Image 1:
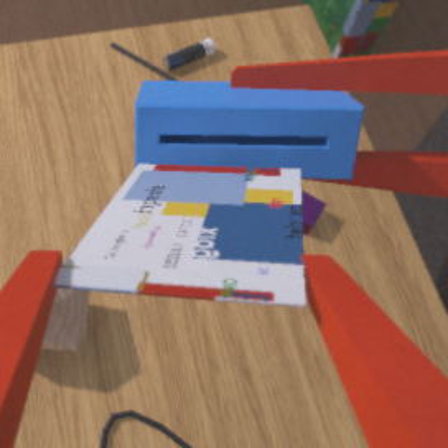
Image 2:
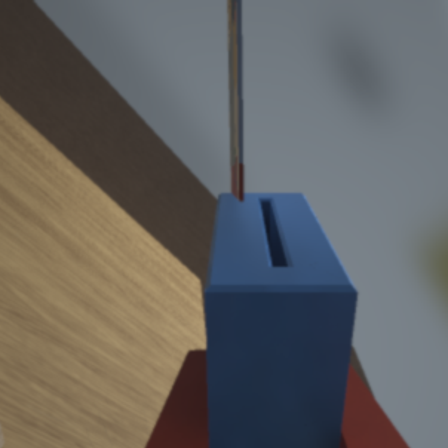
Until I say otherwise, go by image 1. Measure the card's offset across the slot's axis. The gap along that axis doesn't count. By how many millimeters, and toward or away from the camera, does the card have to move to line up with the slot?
5.0 mm toward the camera.

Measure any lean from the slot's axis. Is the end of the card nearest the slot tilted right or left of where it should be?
right

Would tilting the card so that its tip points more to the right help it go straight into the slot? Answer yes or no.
no

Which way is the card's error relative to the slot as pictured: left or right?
Left

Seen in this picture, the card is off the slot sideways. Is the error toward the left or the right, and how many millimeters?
Toward the left, 10.4 mm

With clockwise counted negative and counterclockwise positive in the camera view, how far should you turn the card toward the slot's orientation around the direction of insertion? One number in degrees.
-2°

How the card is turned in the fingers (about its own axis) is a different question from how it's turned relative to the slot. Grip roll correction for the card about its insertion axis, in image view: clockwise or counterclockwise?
clockwise

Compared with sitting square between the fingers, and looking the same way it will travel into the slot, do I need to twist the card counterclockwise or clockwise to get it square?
clockwise

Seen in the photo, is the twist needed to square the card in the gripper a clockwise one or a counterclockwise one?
It's a clockwise twist.
